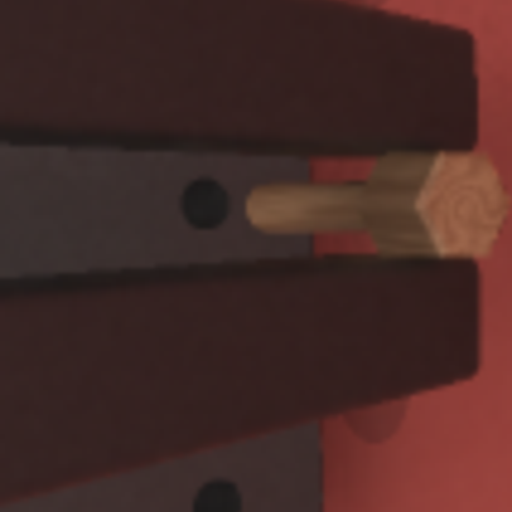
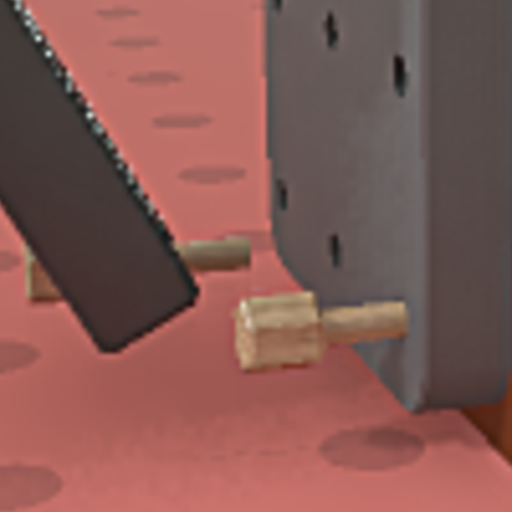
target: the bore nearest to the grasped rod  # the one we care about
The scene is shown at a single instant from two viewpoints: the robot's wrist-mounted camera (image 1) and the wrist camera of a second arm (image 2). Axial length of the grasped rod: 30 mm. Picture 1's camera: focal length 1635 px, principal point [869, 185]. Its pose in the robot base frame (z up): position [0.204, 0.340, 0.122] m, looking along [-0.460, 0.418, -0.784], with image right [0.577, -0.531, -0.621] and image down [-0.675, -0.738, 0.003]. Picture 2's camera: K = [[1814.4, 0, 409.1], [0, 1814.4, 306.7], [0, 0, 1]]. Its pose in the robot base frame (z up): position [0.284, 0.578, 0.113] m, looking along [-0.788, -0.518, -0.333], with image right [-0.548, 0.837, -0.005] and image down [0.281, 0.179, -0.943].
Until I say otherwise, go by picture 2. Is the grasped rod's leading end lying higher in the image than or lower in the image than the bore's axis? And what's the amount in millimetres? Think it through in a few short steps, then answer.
Tip at [249, 253], bore at [335, 251]
Gap along the axis ≈ 11.9 mm
Pushed straight in, it lands at [333, 244]
Its miss has a component of 6.6 px up in the image
Scale that way ≈ 7.31 px/mm
Offset = 6.6 / 7.31 = 0.9 mm
Final answer: Higher, 0.9 mm

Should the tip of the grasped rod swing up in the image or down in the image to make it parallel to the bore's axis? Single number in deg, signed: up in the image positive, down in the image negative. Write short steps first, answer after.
Tip at [249, 253]
20 mm back along its center line: [100, 265]
If it were straight, that would be at [101, 268]
The difference has a component of 3.5 px up in the image
At about 7.57 px/mm, that's 3.5 / 7.57 = 0.5 mm
Its rear end leans asin(0.5 / 20) = 1° that way, so its tip points down in the image
Final answer: 1
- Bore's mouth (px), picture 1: [205, 204]
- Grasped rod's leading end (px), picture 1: [267, 207]
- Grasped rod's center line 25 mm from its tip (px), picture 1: [432, 204]
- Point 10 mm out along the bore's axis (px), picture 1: [262, 197]
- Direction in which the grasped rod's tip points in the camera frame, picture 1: [-0.78, 0.02, 0.63]
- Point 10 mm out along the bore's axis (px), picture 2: [264, 258]
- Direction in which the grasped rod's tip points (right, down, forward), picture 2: [0.96, -0.09, 0.25]
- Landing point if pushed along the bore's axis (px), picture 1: [200, 214]

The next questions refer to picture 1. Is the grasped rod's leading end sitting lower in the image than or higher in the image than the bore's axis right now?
Lower

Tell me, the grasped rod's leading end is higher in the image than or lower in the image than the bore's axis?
Lower
